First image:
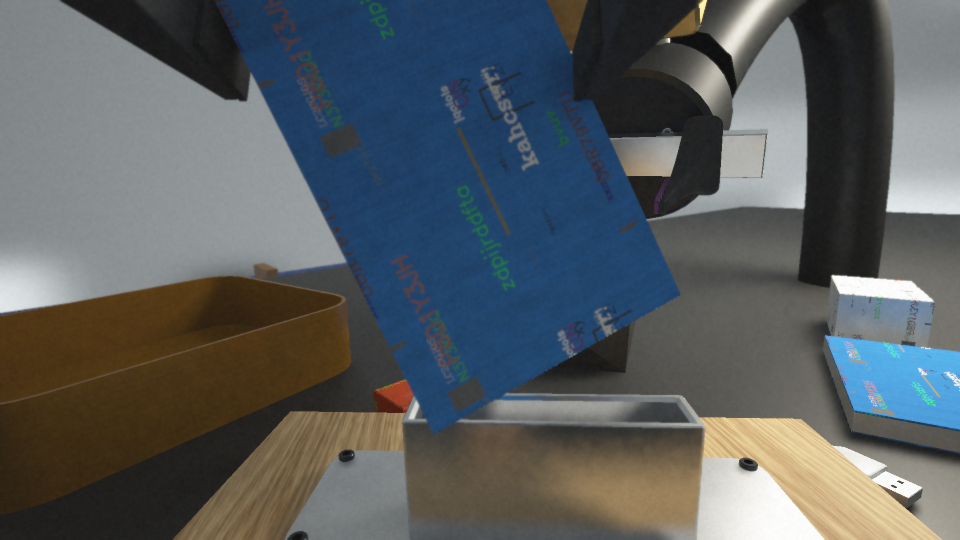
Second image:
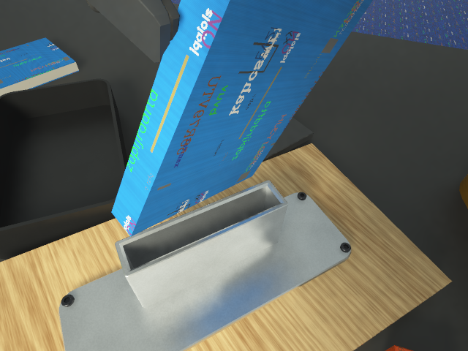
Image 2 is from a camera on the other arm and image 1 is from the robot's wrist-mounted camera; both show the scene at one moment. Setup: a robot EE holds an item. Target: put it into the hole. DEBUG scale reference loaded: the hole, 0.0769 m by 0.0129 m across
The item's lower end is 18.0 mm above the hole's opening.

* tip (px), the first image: [556, 357]
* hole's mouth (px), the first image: [547, 407]
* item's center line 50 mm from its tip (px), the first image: [476, 190]
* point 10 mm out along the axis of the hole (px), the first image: [548, 375]
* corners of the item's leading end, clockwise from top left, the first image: [428, 420], [656, 293], [681, 295], [433, 435]
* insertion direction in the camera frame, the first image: [0.02, 0.98, 0.20]
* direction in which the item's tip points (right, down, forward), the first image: [0.44, 0.90, 0.07]
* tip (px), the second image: [195, 191]
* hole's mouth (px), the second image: [206, 221]
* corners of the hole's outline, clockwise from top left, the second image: [122, 244], [267, 184], [281, 201], [130, 268]
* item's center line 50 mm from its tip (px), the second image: [247, 96]
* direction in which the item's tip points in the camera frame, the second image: [-0.43, 0.68, 0.59]
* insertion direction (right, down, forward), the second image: [-0.03, 0.66, 0.75]
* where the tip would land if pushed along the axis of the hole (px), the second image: [198, 214]
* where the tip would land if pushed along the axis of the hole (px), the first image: [555, 418]

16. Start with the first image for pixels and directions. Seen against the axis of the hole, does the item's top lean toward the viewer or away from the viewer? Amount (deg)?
away, 3°

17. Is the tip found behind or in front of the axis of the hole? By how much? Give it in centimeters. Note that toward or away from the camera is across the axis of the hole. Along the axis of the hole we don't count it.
in front, 0.57 cm

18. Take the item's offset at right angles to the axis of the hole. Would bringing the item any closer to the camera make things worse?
Yes

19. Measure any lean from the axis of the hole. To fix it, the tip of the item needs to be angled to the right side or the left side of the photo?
It needs to be angled to the left side.

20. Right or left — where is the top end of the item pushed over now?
It is pushed over to the left.

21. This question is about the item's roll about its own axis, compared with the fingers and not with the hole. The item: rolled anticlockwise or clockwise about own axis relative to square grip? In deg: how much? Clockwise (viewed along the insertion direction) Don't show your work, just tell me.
anticlockwise, 13°

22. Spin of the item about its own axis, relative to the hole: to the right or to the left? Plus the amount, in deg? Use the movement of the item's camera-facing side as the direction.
right, 19°
